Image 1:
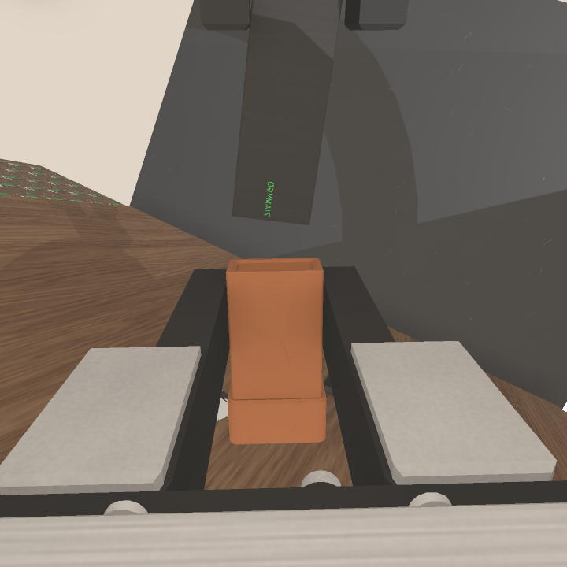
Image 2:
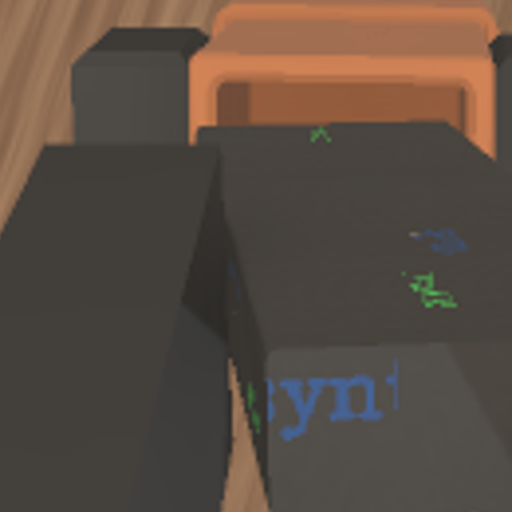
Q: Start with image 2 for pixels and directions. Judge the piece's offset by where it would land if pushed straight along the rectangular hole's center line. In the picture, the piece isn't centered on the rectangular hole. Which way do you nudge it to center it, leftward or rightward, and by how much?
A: Rightward, 1 mm
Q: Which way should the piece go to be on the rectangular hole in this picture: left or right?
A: right
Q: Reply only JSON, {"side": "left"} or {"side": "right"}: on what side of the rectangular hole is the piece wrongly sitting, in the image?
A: {"side": "left"}
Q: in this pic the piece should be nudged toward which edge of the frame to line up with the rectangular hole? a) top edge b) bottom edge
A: a
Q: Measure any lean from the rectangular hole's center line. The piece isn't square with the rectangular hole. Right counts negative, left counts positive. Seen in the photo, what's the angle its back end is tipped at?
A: -8°
